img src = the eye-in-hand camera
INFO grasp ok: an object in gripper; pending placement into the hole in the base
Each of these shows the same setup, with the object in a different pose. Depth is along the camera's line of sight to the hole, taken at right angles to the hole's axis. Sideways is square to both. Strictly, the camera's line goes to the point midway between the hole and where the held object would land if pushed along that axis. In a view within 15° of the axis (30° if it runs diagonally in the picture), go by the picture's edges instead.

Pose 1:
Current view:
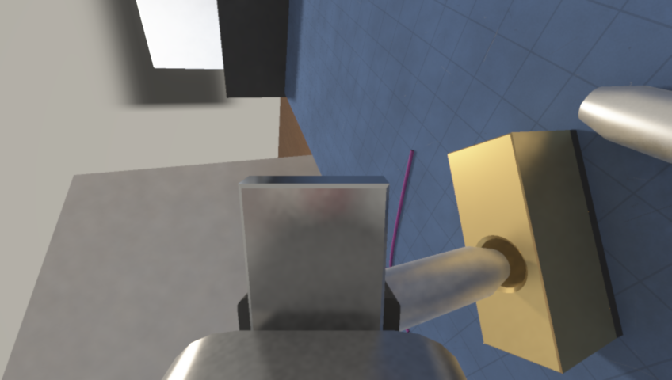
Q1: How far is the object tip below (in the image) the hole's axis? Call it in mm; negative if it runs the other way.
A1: 0.0
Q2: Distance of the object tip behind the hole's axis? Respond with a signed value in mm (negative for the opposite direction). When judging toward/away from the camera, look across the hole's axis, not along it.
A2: 0.0
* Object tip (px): (494, 264)
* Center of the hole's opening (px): (498, 263)
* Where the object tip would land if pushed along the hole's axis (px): (498, 263)

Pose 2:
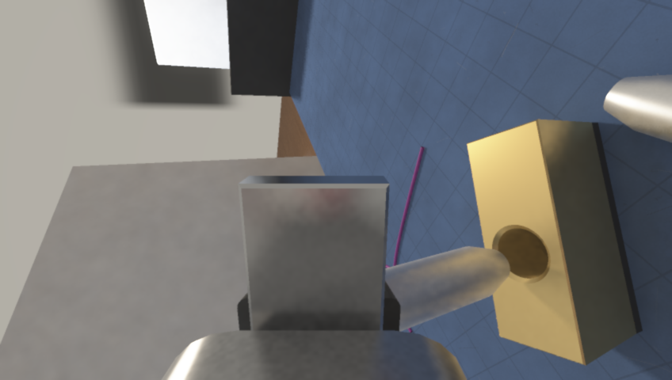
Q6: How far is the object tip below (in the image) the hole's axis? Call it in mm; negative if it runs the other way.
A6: 2.1
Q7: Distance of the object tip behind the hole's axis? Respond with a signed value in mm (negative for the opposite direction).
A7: 7.7
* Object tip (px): (494, 264)
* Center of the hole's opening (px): (518, 253)
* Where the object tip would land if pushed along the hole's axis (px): (507, 261)

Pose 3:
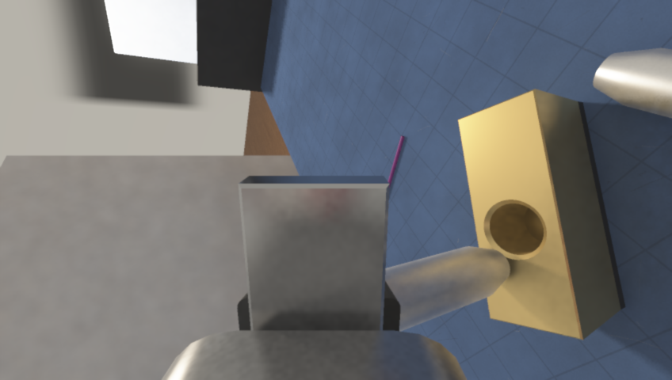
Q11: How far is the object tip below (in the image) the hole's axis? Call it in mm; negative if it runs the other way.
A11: 13.8
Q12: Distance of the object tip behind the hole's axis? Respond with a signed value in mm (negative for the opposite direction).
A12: 14.7
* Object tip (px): (494, 264)
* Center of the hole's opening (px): (512, 229)
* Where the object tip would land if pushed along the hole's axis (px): (497, 264)

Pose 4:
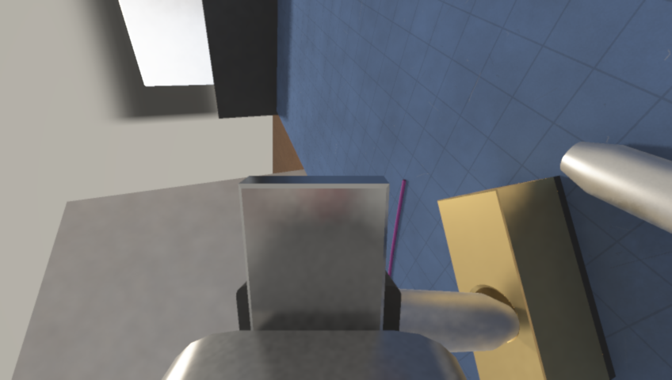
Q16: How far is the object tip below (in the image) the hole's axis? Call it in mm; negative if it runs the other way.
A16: 5.5
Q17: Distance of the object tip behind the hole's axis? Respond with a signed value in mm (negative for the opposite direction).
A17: -7.9
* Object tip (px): (503, 321)
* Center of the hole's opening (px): (491, 312)
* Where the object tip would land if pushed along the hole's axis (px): (509, 318)

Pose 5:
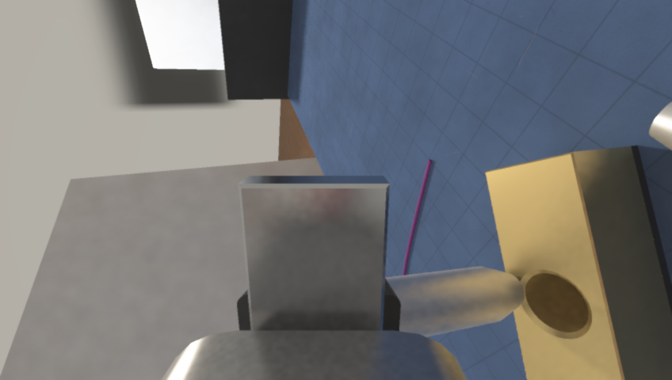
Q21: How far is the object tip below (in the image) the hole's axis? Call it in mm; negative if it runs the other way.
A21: -11.5
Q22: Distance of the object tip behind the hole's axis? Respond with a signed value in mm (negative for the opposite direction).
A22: 12.2
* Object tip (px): (508, 289)
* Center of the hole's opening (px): (551, 303)
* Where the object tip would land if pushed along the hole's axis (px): (513, 287)
